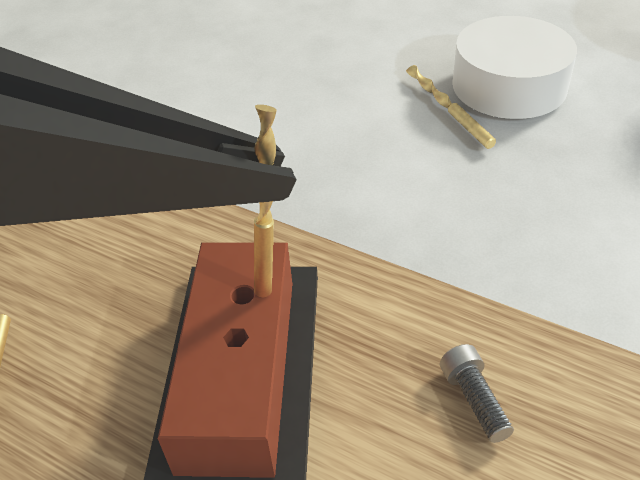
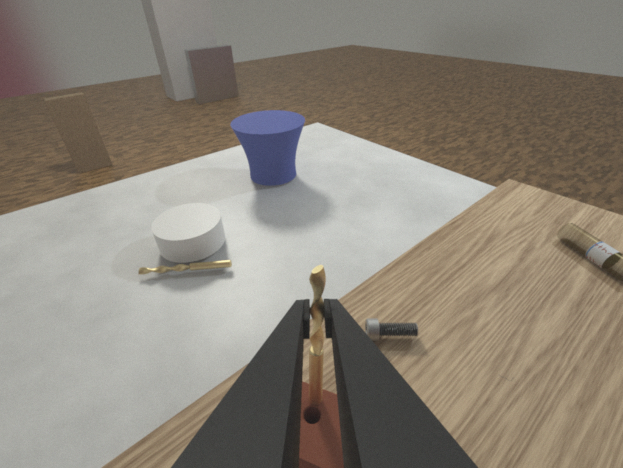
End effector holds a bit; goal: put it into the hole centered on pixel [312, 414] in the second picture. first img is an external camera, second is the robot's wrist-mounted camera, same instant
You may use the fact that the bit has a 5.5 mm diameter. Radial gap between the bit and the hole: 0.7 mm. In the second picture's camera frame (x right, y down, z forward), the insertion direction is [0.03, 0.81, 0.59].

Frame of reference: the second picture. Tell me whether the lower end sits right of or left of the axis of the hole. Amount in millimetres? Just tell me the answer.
right, 1.8 mm
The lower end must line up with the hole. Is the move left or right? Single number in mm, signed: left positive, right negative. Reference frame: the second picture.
1.8
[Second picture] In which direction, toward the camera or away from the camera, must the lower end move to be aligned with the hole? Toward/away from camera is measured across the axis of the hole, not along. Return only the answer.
toward
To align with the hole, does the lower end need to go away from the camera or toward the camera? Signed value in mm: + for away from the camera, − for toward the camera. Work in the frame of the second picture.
-5.9
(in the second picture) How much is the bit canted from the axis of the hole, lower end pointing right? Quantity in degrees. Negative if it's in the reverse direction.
-2
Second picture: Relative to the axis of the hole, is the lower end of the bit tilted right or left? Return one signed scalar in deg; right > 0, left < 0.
-2
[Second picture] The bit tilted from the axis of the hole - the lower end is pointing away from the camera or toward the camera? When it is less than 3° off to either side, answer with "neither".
toward
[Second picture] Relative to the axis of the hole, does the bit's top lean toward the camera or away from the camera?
away
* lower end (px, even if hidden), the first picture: (262, 291)
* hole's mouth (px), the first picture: (242, 294)
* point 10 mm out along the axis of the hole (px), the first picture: (238, 272)
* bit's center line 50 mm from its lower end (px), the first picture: (264, 164)
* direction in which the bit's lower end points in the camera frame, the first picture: [-0.07, 0.71, 0.70]
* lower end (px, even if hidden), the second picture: (315, 399)
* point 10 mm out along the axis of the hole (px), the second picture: (311, 402)
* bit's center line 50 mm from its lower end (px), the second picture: (317, 309)
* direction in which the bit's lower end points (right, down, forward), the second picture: [0.00, 0.87, 0.49]
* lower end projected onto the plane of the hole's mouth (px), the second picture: (315, 400)
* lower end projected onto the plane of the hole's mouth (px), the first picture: (262, 292)
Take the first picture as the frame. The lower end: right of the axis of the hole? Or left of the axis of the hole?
right
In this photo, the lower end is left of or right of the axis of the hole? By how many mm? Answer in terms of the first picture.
right, 6.2 mm
